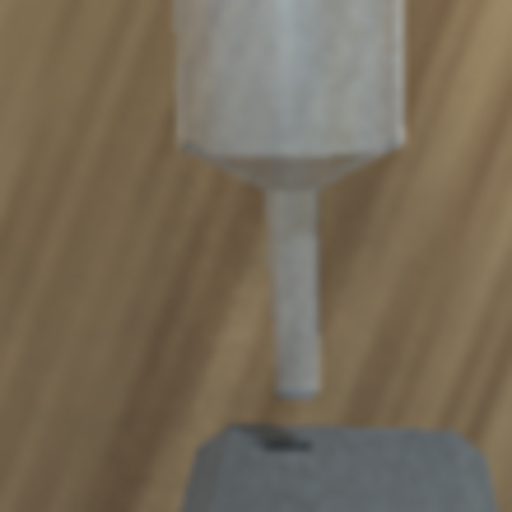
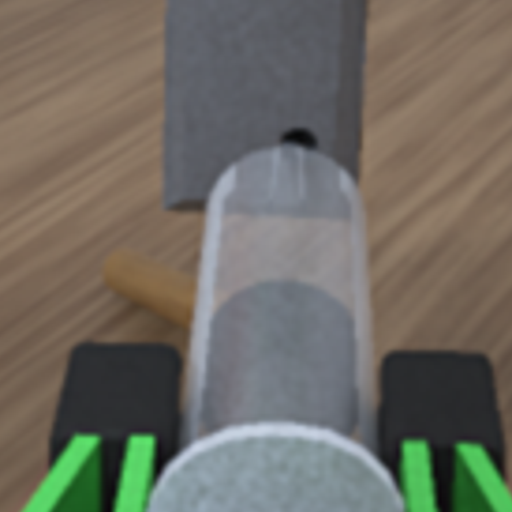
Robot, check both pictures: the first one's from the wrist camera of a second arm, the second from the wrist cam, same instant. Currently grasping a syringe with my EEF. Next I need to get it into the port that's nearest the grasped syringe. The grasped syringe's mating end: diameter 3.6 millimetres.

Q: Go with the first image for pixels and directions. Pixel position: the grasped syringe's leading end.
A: (296, 394)

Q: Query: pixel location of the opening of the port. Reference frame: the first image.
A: (282, 445)

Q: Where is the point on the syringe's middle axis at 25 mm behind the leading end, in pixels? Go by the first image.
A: (288, 22)

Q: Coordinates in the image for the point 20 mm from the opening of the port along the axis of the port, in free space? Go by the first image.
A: (292, 150)

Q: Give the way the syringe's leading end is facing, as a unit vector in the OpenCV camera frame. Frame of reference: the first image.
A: [0.01, 1.00, 0.07]

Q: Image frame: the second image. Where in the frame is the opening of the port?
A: (298, 146)

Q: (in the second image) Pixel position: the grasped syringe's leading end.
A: (288, 155)

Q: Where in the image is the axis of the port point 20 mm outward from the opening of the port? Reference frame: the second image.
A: (285, 222)

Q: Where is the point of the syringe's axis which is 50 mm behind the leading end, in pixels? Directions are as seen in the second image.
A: (280, 388)

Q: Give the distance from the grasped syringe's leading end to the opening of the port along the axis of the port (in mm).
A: 3.6 mm

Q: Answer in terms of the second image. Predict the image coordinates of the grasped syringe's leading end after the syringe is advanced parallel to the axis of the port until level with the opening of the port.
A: (290, 142)

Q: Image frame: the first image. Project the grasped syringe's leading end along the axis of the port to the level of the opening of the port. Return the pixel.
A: (294, 447)

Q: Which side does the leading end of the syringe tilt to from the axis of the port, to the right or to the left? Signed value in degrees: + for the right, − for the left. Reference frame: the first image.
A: 3

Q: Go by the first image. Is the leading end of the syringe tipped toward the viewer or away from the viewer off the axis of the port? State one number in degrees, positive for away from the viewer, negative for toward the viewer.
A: 0

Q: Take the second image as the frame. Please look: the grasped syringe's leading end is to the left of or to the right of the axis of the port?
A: left

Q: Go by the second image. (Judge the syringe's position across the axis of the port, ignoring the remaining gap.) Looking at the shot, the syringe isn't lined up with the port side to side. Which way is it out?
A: Left
